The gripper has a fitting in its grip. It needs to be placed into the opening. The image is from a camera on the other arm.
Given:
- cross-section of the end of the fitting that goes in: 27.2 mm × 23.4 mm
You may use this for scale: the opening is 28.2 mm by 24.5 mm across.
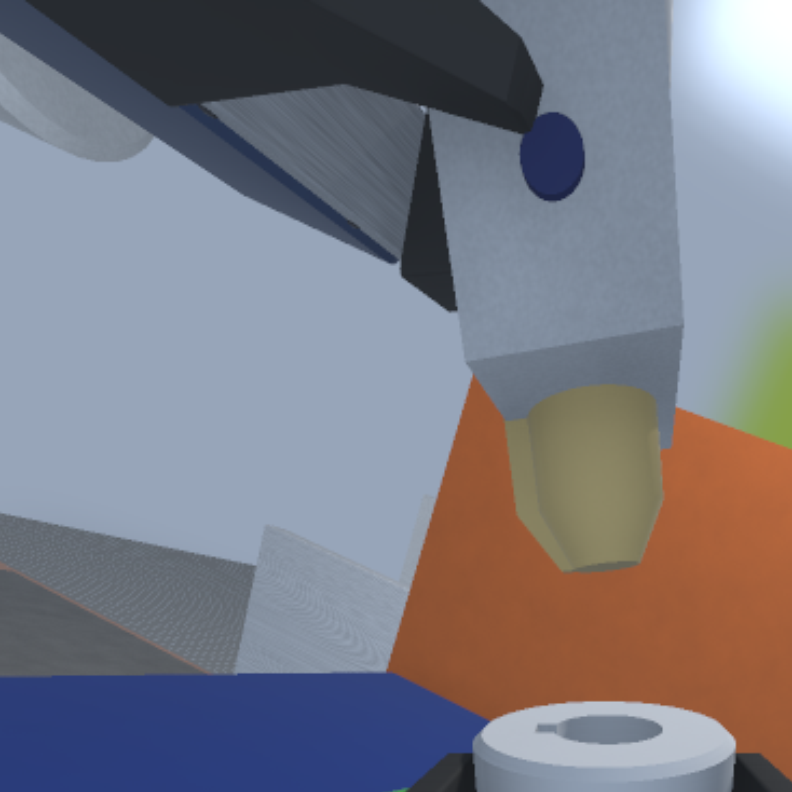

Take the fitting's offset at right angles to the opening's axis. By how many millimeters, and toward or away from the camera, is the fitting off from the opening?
5.3 mm toward the camera.
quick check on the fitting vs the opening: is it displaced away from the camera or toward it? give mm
toward the camera, 5.3 mm
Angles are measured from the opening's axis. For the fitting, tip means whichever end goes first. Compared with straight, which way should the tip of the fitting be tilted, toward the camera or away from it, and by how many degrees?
Away from the camera, 6°
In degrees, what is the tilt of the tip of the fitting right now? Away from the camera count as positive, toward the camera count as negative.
-6°
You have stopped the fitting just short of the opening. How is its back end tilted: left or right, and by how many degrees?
Left, 6°
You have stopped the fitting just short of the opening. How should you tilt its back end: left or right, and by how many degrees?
Right, 6°
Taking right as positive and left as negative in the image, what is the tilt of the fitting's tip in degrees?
6°
